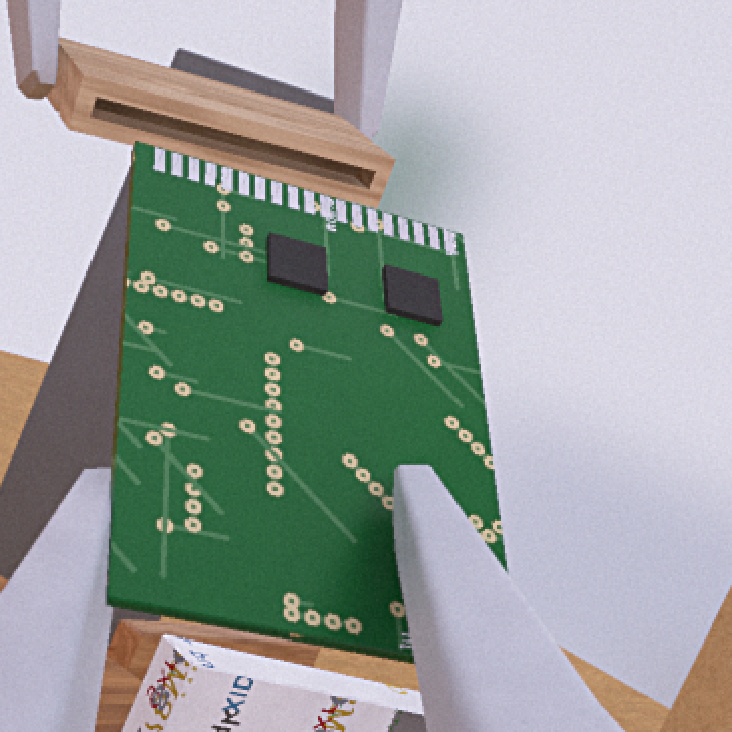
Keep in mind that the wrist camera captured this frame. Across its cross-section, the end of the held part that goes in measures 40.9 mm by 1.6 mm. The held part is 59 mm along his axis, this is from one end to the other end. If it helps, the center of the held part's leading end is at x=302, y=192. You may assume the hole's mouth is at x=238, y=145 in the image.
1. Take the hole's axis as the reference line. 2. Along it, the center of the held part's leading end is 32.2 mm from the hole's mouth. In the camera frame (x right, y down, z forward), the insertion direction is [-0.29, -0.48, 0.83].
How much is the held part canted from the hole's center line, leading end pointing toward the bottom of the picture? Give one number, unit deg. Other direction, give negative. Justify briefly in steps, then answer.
Leading end at x=302, y=192
50 mm back along its center line: x=316, y=556
If it were straight, that would be at x=490, y=378
The difference has a component of 189.3 px toward the bottom of the picture
At about 9.5 px/mm, that's 189.3 / 9.5 = 19.9 mm
Its tail end leans asin(19.9 / 50) = 23° that way, so its leading end points toward the top of the picture
So: -23
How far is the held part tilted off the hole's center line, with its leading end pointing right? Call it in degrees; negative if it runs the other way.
15
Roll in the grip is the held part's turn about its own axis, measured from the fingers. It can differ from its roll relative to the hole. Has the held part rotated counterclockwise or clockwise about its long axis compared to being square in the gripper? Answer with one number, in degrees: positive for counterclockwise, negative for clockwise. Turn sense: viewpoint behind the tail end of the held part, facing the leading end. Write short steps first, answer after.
Across its leading end, its midline runs from x=134, y=144 to x=458, y=237
Square in the fingers, that would run from x=127, y=195 to x=477, y=190
So it's rolled about 22° clockwise
So: -22
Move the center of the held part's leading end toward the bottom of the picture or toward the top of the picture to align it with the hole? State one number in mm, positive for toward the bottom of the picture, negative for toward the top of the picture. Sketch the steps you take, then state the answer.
Leading end at x=302, y=192, hole at x=238, y=145
Gap along the axis ≈ 32.2 mm
Pushed straight in, it lands at x=223, y=115
Its miss has a component of 31.1 px toward the top of the picture
Scale that way ≈ 7.26 px/mm
Offset = 31.1 / 7.26 = 4.3 mm
So: 4.3
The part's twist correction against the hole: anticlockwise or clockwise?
The twist correction is clockwise.
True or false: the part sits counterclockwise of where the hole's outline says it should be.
True.
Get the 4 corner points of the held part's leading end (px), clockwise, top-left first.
x=136, y=139, x=461, y=232, x=455, y=241, x=132, y=149
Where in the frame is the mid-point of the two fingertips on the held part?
x=257, y=501
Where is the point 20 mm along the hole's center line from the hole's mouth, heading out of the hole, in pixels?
x=285, y=192
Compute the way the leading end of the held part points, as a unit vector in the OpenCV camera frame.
[0.00, -0.81, 0.59]
